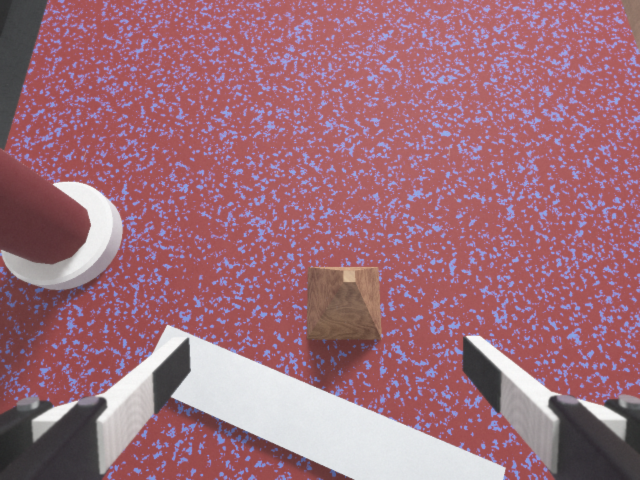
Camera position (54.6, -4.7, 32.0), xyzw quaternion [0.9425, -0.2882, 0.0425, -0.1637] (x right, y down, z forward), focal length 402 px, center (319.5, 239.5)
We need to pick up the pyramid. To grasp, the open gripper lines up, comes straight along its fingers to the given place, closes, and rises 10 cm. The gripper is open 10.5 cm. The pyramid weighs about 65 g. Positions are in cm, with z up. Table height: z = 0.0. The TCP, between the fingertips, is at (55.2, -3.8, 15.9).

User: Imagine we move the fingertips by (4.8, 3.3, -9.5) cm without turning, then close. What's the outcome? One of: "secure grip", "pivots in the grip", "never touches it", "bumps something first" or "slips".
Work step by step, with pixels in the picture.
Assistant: Open fingertips: (278, 277) and (439, 276)
Their height above the table: 6.4 cm
Way in: clear.
The fingers overlap it by 2.1 cm from their tips.
Width at the pads: 2.0 cm
Once gripped, the pads press on it about 15° from head-on.
Weight: about 65 g
Center of mass: (344, 296)
The pads can hold that.
Answer: secure grip

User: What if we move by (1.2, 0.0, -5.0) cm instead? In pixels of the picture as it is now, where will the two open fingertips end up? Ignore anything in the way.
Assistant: (242, 347) and (449, 346)

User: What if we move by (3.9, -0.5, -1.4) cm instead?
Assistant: (286, 313) and (530, 312)

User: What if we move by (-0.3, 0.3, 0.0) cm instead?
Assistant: (181, 352) and (453, 351)

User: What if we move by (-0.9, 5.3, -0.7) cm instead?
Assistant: (121, 262) and (361, 260)

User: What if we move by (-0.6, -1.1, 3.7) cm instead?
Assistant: (149, 391) and (511, 390)

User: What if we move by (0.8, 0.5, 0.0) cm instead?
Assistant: (202, 331) and (469, 330)

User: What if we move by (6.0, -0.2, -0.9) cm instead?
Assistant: (321, 279) and (566, 277)
